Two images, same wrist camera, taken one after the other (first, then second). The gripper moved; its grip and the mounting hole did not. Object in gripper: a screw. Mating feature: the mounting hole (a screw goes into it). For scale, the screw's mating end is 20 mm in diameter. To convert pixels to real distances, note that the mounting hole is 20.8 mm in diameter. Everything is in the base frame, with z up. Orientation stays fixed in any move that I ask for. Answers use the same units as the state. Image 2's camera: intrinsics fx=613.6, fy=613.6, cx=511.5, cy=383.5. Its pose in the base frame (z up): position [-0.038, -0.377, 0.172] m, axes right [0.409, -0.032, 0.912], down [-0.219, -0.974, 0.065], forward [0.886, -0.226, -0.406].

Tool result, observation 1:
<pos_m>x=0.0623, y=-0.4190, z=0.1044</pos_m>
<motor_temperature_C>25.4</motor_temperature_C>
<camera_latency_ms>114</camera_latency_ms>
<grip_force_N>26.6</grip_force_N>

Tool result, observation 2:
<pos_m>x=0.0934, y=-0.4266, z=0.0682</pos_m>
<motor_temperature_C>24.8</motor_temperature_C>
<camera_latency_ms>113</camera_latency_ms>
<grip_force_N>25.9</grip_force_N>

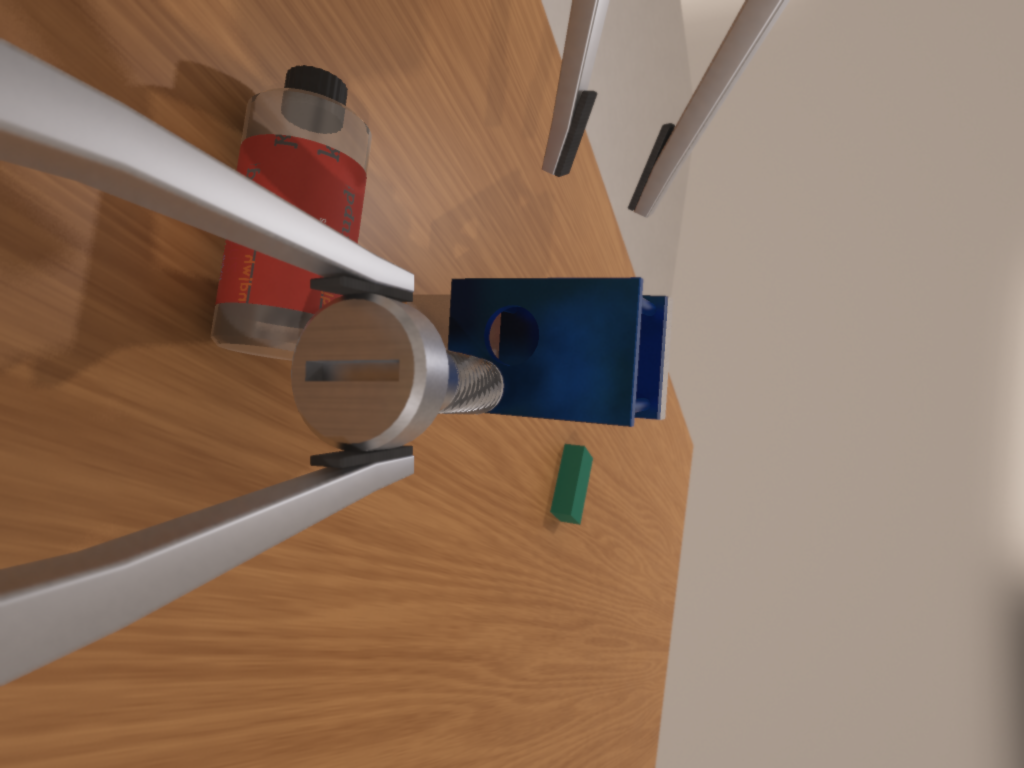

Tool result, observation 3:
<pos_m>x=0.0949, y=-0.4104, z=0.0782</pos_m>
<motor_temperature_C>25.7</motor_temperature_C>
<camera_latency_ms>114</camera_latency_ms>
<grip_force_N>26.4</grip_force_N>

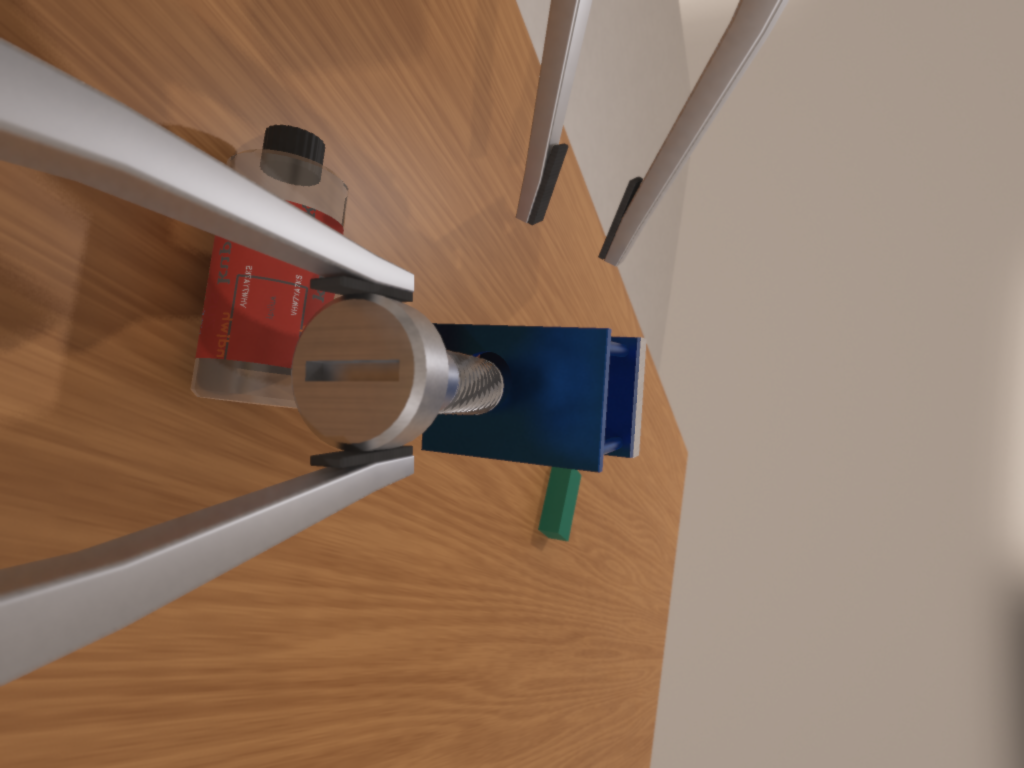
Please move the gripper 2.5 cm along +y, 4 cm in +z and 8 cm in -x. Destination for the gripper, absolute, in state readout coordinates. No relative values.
x=0.0149, y=-0.3854, z=0.1182
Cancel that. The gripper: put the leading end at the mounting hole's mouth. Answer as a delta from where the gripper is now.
x=0.0034, y=0.0014, z=0.0008
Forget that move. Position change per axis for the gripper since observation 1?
x=0.0326, y=0.0086, z=-0.0262
